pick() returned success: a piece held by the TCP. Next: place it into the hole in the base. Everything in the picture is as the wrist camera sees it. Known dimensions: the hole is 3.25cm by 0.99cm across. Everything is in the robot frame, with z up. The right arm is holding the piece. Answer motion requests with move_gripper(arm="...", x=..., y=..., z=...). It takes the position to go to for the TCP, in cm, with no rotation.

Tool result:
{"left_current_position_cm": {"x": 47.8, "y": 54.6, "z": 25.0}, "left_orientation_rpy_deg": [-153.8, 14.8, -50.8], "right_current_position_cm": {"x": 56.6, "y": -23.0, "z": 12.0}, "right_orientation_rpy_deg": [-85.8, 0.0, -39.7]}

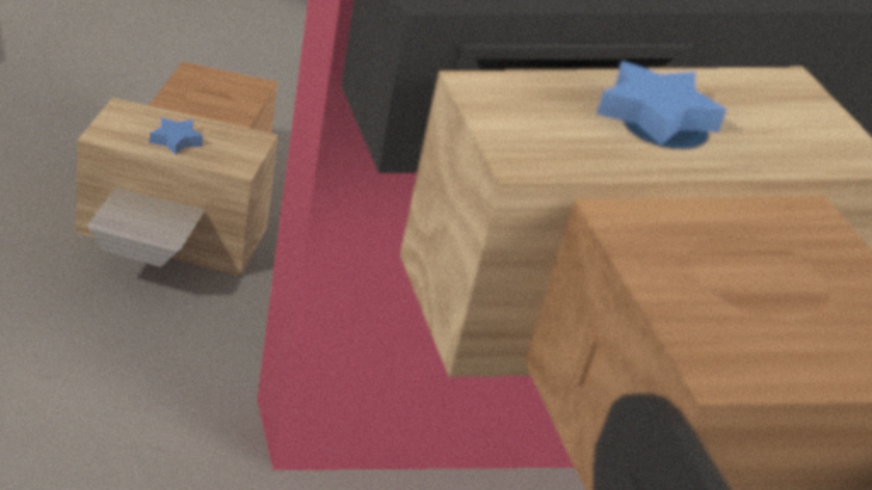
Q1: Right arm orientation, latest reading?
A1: [-85.8, 0.0, -39.7]
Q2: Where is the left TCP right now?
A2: {"x": 47.8, "y": 54.6, "z": 25.0}
